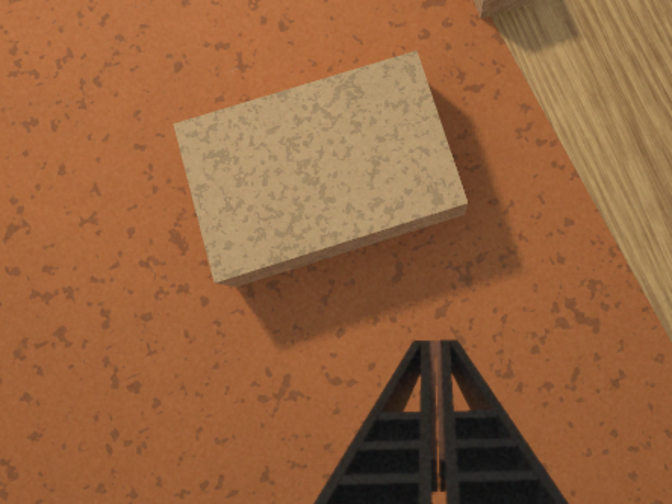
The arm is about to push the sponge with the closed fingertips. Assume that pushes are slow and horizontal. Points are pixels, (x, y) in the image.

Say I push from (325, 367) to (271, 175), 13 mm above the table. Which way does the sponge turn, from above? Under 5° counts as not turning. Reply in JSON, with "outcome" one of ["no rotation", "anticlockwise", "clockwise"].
{"outcome": "clockwise"}
